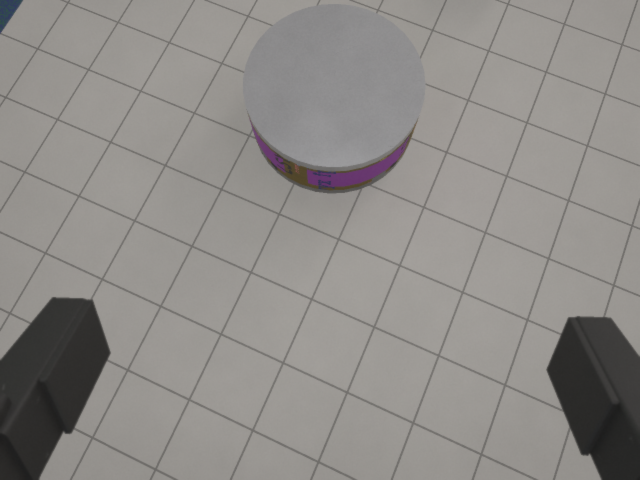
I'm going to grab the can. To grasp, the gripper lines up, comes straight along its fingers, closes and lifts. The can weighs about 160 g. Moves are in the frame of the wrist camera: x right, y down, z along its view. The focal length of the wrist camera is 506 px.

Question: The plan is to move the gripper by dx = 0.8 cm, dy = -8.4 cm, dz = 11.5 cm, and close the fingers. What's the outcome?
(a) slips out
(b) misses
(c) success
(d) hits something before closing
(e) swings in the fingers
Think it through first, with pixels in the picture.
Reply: Open fingertips: (225, 105) and (457, 111)
Their height above the table: 3.2 cm
Way in: clear.
The fingers overlap it by 1.6 cm from their tips.
Width at the pads: 8.2 cm
Once gripped, the pads press on it about 20° from head-on.
Weight: about 160 g
Center of mass: (333, 101)
The pads can hold that.
Answer: c

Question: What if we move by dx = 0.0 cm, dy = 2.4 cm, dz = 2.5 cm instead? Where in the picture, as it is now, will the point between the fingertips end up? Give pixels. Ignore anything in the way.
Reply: (326, 401)

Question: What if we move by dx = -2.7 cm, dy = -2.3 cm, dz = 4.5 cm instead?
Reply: (243, 237)
